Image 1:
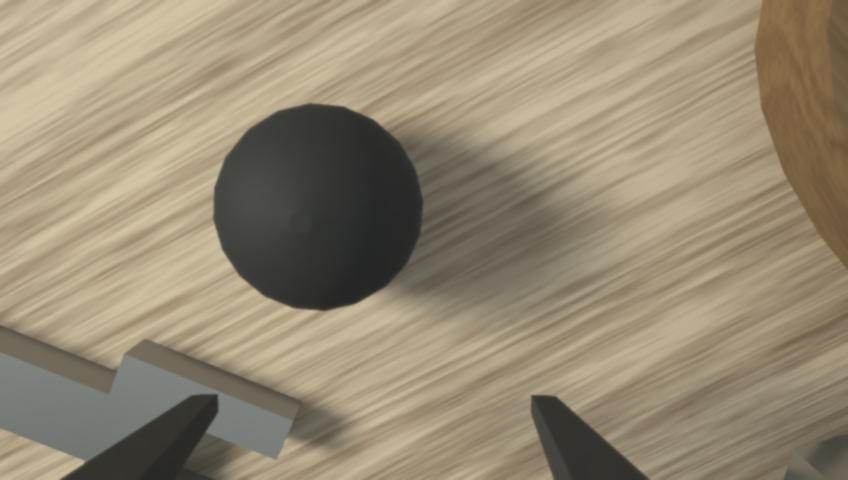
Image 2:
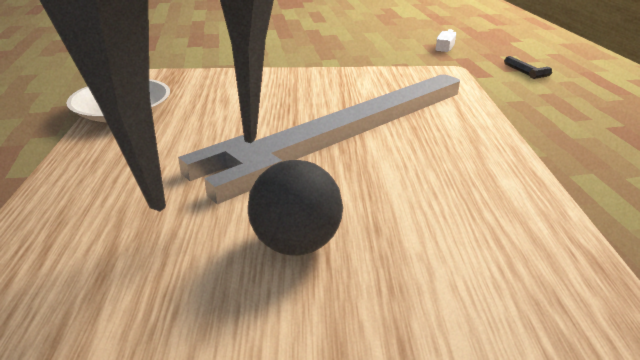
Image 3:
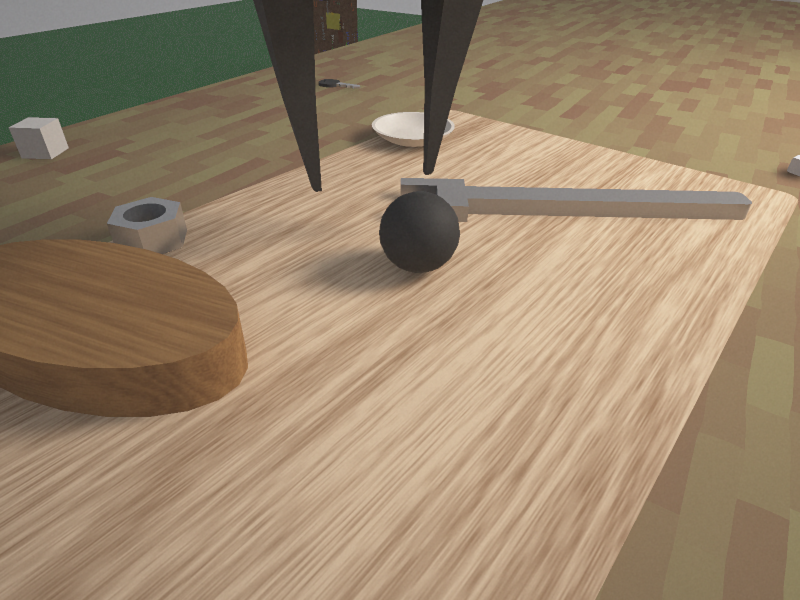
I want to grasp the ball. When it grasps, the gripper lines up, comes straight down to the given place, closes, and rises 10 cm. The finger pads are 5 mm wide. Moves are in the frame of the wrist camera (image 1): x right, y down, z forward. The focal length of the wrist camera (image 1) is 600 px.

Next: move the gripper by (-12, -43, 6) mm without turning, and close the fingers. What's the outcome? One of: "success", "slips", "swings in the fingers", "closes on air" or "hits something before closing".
success

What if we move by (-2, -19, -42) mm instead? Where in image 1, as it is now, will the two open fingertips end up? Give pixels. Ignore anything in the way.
(99, 345) and (569, 347)

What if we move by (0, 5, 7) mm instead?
(228, 416) and (525, 416)

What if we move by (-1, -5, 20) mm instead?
(242, 361) and (512, 362)
